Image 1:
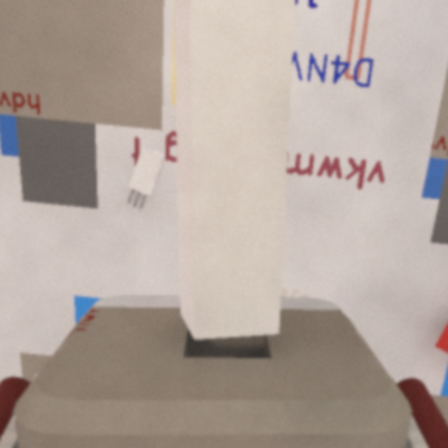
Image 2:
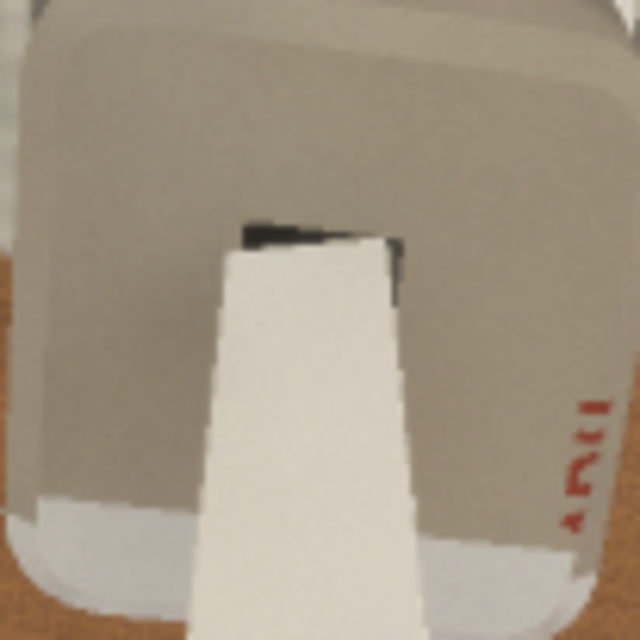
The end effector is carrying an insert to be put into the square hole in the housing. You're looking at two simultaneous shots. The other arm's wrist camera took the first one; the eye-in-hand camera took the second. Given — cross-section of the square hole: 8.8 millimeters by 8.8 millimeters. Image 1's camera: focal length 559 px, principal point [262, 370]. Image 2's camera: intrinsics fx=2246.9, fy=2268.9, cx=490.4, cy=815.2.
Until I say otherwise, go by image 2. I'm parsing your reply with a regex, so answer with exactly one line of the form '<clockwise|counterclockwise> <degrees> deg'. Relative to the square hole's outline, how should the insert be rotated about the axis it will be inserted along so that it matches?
clockwise 13 deg

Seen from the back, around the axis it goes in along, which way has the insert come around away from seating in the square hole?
Counterclockwise
